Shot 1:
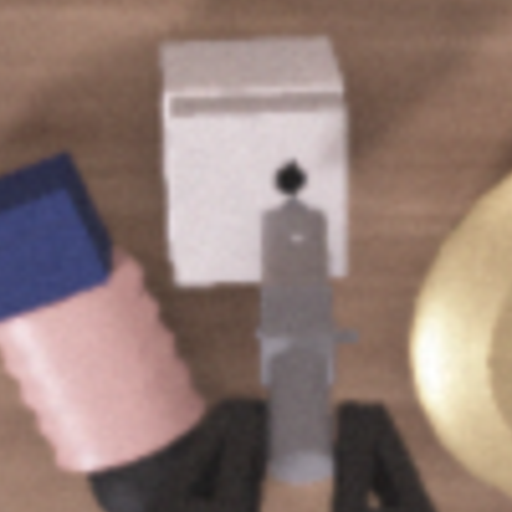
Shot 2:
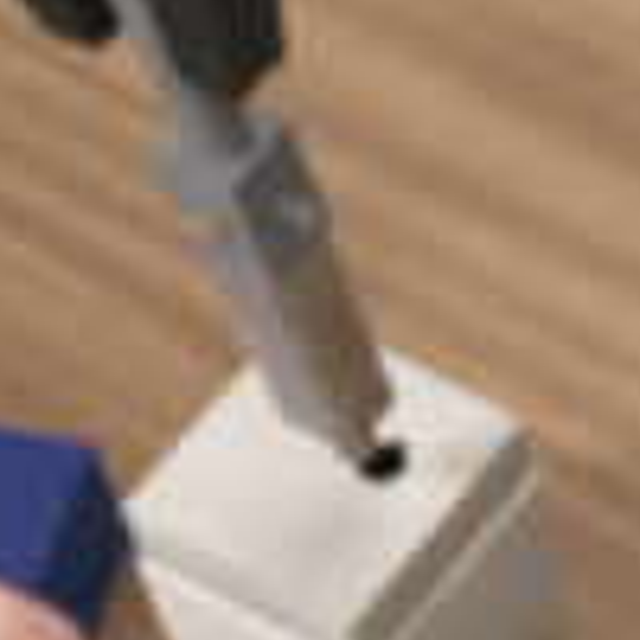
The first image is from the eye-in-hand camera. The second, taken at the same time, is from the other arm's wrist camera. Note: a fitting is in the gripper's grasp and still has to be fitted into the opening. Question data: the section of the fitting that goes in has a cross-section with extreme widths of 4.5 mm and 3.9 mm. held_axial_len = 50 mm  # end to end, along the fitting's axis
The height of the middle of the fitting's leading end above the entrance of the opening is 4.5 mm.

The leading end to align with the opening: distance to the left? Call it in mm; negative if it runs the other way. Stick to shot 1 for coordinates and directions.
-0.4
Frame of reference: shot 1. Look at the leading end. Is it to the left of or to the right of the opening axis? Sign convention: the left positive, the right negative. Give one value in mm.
0.4
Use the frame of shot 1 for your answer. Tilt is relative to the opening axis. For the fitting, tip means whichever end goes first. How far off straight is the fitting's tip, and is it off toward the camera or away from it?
3°, toward the camera
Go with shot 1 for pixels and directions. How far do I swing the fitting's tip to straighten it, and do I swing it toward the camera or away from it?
3°, away from the camera
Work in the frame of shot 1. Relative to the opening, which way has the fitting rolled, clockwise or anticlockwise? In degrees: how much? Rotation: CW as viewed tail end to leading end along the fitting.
Unclear from this view: somewhere between 6 degrees clockwise and 25 degrees anticlockwise. I'd look again from closer, or from another side.
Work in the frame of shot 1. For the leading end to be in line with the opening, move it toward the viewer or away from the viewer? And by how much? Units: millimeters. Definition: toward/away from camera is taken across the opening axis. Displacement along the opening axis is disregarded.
2.1 mm toward
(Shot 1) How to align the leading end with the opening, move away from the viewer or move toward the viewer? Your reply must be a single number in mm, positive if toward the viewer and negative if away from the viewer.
2.1
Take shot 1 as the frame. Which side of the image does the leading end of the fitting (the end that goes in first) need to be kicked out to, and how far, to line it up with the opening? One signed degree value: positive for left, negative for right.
5°
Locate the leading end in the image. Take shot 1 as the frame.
[293, 210]
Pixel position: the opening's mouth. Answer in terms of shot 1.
[289, 180]
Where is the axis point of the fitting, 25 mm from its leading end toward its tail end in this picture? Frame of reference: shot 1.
[296, 322]
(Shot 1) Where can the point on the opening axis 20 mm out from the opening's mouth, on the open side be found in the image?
[305, 252]
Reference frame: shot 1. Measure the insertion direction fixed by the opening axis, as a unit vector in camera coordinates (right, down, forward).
[-0.07, -0.44, 0.89]
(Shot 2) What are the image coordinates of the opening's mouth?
[382, 463]
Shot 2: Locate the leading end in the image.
[355, 444]
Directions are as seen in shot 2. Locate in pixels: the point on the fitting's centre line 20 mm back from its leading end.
[275, 266]
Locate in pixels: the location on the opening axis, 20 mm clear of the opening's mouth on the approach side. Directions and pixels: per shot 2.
[333, 286]
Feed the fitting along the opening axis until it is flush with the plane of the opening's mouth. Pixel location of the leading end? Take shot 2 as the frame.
[366, 481]
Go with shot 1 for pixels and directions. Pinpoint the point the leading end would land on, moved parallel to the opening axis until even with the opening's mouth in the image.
[289, 195]
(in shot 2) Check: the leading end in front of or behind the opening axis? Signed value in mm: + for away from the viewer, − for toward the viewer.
-1.4
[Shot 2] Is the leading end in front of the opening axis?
yes
